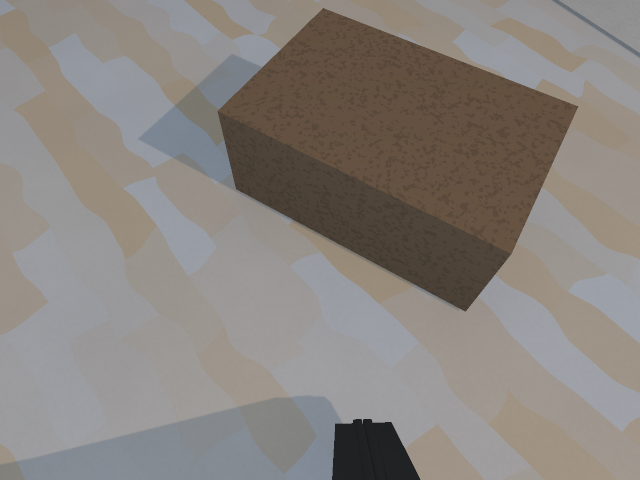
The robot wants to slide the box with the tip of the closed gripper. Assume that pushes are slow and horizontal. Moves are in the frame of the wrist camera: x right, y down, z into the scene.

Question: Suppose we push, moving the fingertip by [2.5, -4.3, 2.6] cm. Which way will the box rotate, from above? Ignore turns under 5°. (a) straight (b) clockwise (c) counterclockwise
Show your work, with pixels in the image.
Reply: The push goes from [362, 450] to [451, 229].
In the image, it goes mostly up.
The center of mass is at [390, 151]. Projected to the push's height, it's at [385, 174].
The push's line passes right of the center of mass.
Pushing up, right of the center of mass, turns it counterclockwise.
Answer: c

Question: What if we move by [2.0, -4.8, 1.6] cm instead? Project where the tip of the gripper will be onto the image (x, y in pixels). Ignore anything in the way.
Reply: [443, 208]
